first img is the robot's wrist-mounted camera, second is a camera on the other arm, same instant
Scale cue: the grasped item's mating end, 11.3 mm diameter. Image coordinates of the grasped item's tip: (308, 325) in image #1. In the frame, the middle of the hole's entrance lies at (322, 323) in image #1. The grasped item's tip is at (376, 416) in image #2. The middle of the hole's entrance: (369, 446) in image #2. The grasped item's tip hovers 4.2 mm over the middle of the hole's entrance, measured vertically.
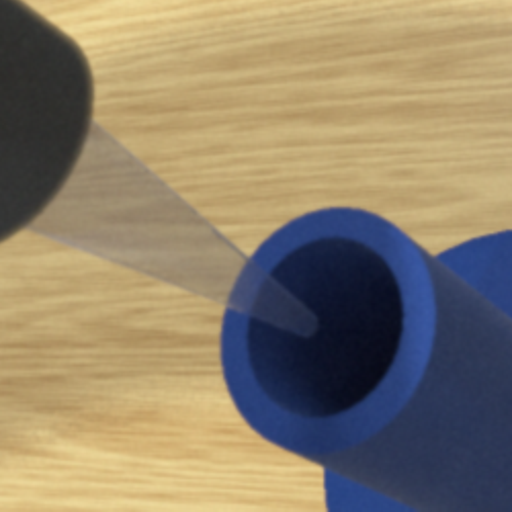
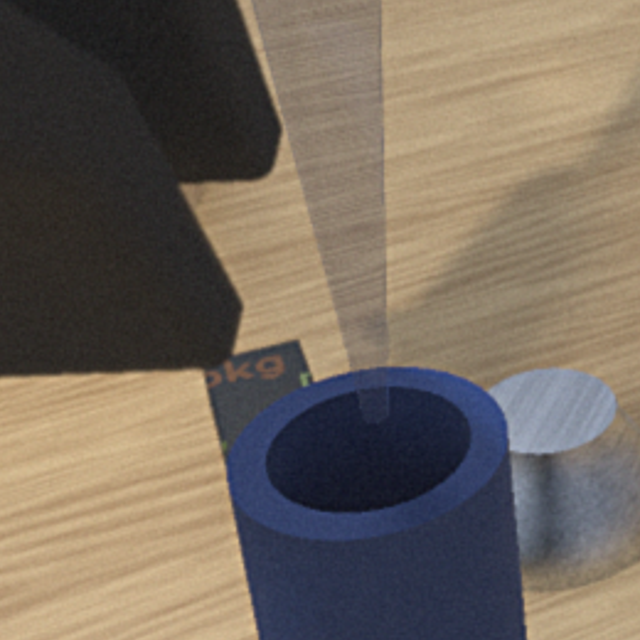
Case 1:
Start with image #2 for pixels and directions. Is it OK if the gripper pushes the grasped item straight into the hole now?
Yes. It's lined up and straight, so slide it straight in.
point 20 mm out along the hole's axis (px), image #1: (224, 262)
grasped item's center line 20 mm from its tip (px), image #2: (350, 230)
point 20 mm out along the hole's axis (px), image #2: (343, 266)
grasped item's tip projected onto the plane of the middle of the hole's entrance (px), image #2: (381, 451)
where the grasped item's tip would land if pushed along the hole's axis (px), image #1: (327, 336)
